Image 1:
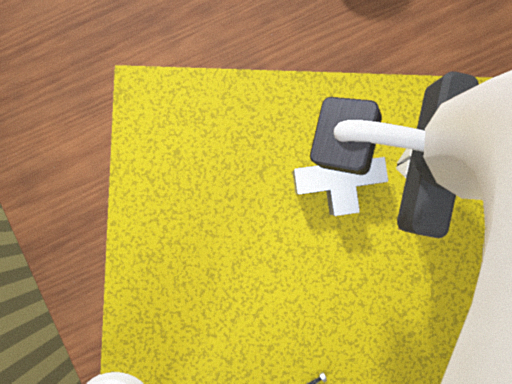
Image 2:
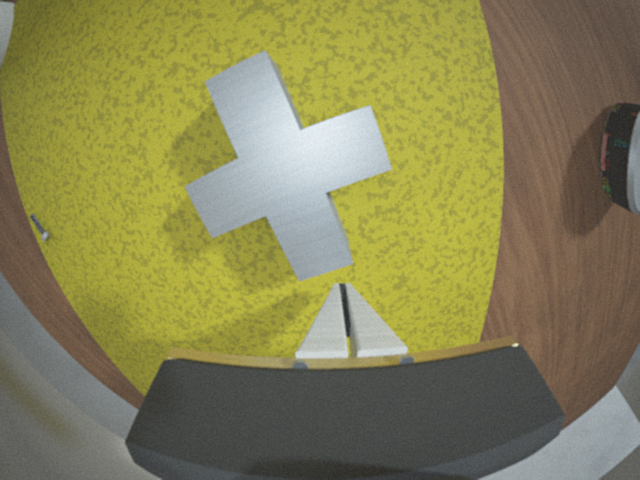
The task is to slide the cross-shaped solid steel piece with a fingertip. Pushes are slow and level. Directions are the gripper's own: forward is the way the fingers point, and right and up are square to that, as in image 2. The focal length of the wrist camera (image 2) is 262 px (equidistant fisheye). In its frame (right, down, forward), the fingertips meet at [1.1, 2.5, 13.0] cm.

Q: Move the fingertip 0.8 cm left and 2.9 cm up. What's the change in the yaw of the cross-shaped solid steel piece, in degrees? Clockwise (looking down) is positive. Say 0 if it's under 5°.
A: 0

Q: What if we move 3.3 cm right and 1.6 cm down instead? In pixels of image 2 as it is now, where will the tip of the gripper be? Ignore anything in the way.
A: [398, 310]
